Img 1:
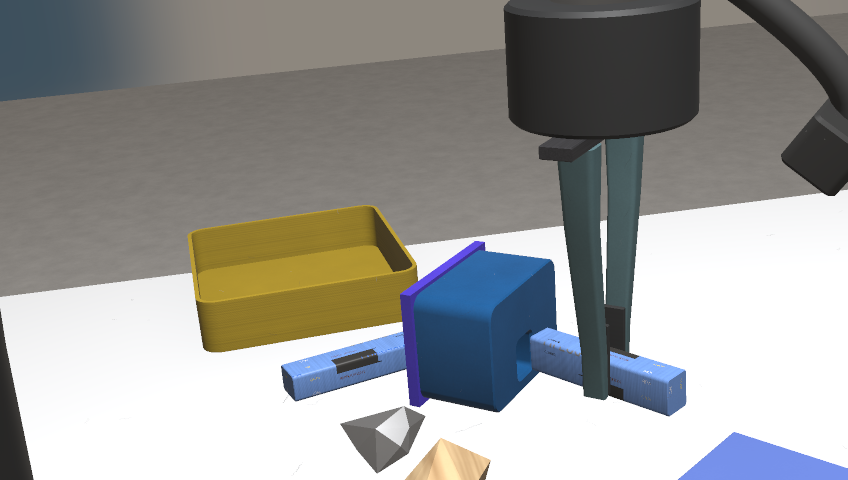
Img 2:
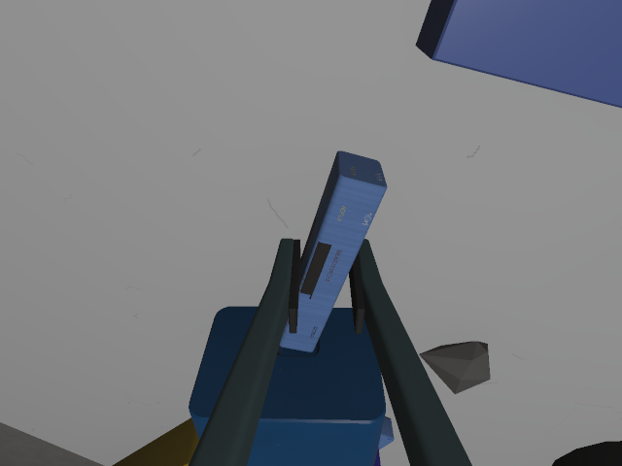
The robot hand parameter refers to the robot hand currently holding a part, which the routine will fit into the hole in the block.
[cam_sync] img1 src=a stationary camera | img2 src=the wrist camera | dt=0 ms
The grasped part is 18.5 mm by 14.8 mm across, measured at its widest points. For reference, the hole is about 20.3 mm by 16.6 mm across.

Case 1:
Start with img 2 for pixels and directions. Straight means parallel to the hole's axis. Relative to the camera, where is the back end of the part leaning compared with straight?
Toward the camera
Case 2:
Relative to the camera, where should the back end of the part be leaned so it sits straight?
Away from the camera
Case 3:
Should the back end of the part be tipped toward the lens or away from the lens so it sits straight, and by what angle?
Away from the lens, 2°
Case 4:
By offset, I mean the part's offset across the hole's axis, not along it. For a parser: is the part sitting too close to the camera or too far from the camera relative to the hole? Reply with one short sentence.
It is too close to the camera.
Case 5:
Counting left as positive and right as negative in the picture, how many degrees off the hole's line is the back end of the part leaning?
-15°
